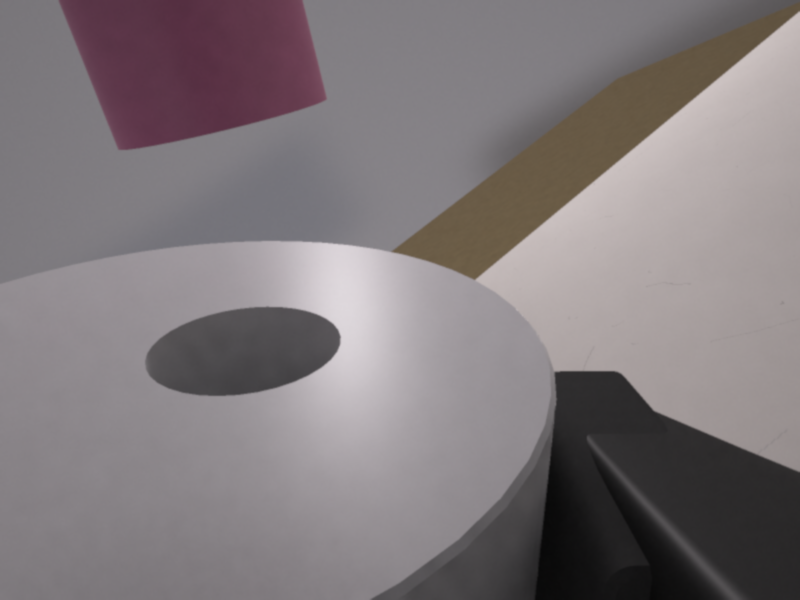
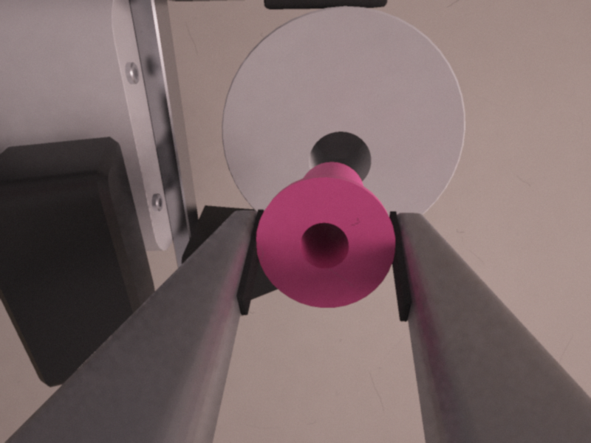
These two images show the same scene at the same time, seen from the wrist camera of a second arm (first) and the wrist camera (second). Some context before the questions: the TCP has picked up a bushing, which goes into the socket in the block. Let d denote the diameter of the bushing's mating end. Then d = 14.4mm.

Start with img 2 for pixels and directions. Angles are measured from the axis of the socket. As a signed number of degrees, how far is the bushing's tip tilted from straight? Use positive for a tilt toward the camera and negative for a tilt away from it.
-11°
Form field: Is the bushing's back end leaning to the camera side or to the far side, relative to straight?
The back end leans 11° to the camera side.
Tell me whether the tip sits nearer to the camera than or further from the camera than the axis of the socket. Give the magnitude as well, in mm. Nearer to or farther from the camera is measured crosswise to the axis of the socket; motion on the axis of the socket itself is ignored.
further, 1 mm
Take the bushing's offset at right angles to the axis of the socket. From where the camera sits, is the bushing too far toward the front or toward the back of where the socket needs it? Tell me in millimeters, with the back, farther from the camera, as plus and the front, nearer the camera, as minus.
+1 mm
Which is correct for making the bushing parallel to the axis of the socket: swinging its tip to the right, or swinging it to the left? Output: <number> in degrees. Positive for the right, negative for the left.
-1
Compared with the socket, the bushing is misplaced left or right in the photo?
Left
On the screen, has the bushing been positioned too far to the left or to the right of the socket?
It has been positioned too far to the left.
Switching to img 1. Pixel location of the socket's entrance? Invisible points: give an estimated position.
(246, 344)
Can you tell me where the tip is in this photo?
(225, 122)
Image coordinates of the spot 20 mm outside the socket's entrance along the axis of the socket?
(213, 95)
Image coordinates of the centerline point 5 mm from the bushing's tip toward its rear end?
(201, 45)
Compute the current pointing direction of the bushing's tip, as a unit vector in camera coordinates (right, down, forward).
[0.20, 0.89, 0.40]
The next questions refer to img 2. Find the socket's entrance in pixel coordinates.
(339, 162)
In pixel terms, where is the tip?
(331, 195)
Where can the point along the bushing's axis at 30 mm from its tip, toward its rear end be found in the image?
(325, 240)
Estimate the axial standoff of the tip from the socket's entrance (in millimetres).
18 mm
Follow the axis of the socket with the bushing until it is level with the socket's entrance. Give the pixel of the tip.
(332, 166)
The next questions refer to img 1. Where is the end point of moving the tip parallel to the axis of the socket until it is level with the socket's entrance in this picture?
(255, 355)
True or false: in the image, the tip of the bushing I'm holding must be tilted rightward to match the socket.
False
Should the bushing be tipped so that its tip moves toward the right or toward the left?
Its tip should move toward the left.
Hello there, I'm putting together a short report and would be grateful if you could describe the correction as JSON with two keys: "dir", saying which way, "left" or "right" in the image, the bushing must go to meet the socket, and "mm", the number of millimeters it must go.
{"dir": "left", "mm": 1}
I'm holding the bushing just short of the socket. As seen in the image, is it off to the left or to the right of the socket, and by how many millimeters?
To the right, 1 mm
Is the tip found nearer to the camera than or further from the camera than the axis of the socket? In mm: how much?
nearer, 2 mm
